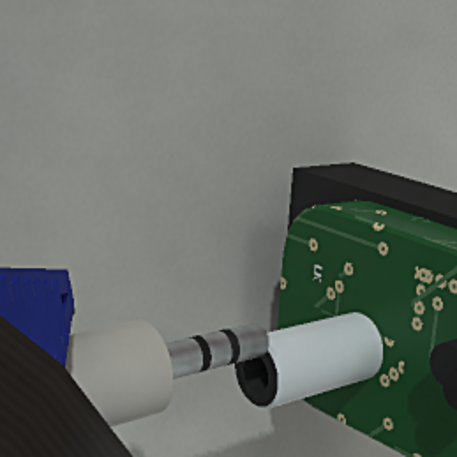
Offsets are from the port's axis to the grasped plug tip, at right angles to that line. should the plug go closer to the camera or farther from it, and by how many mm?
farther from the camera, 2.6 mm
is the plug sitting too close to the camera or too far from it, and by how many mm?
too close to the camera, 2.6 mm
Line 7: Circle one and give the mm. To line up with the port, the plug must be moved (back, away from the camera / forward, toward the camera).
Back, away from the camera, 2.6 mm
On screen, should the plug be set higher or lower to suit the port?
lower
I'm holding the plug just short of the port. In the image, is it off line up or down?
up
